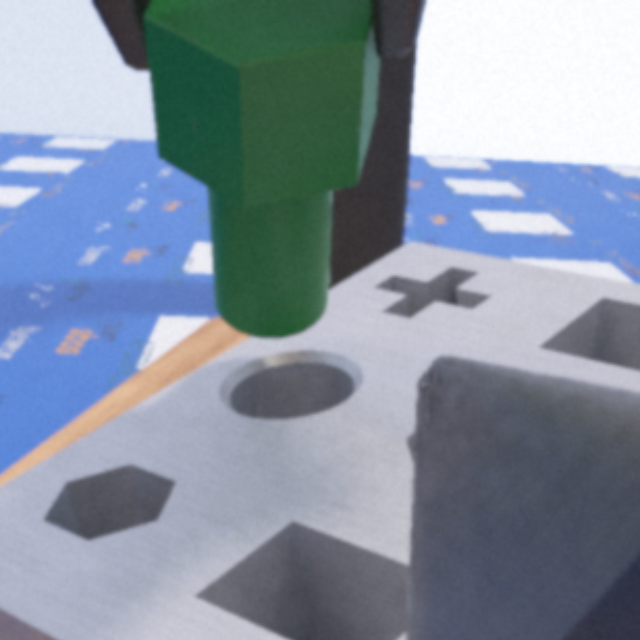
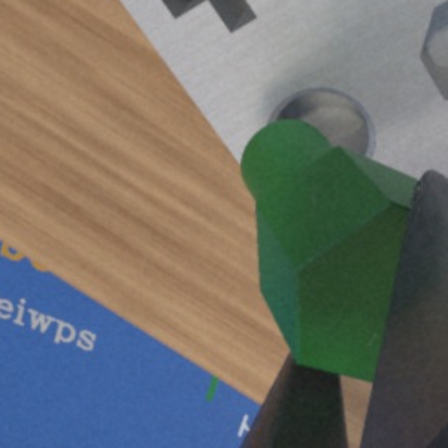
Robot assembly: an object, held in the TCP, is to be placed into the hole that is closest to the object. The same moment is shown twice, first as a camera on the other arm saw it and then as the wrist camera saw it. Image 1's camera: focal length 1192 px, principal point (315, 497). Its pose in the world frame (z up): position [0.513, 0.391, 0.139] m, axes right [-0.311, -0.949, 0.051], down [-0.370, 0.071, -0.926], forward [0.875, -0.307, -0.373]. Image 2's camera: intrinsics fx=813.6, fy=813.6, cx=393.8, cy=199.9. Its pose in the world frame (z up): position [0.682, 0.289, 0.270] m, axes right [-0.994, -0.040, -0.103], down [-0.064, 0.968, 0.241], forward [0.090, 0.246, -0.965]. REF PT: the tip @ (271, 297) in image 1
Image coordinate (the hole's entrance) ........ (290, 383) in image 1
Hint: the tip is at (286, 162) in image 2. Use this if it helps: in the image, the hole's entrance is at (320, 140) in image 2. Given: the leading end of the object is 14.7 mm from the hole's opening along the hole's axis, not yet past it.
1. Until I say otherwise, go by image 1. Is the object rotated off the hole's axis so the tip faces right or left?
left

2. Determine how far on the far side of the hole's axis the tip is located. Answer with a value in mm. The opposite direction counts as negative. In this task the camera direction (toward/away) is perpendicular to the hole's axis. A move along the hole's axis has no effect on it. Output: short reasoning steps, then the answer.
Image 1: tip at (271, 297), hole at (290, 383)
Image 2: tip at (286, 162), hole at (320, 140)
Let g be the gap along the axis, d the offset away from image 1's camera, and s the offset to the right in image 1
s ≈ -1.3 mm
In image 1 it looks 16.3 mm out along the axis: 0.89 g + 0.46 d = 16.3
In image 2 it looks -7.2 mm across the axis (right is positive): -1.0 d + 0.09 s = -7.2
Solving: g = 14.7 mm, d = 7.1 mm
Answer: +7.1

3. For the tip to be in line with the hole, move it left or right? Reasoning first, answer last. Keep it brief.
Tip at (271, 297), hole at (290, 383)
Gap along the axis ≈ 14.7 mm
Pushed straight in, it lands at (281, 367)
Its miss has a component of 7.1 px left
Scale that way ≈ 5.23 px/mm
Offset = 7.1 / 5.23 = 1.4 mm
Answer: right

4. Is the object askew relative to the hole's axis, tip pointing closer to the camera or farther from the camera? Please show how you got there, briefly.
If it were straight, the object would be seen about 67° from end-on
It's seen about 46° from end-on
Its rear end leans 67 - 46 = 21° closer to the camera, so its tip points farther from the camera
Answer: farther
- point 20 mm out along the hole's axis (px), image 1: (276, 285)
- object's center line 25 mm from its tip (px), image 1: (269, 190)
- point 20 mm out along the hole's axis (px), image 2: (315, 174)
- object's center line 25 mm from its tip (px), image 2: (320, 208)
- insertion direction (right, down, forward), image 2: [-0.02, -0.45, 0.89]
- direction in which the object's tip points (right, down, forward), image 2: [-0.39, -0.42, 0.82]
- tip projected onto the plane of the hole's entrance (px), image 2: (291, 138)

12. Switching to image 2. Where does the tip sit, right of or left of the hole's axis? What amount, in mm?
7.1 mm left

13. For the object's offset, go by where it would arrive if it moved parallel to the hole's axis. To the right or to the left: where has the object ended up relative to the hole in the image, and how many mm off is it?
To the left, 7.1 mm
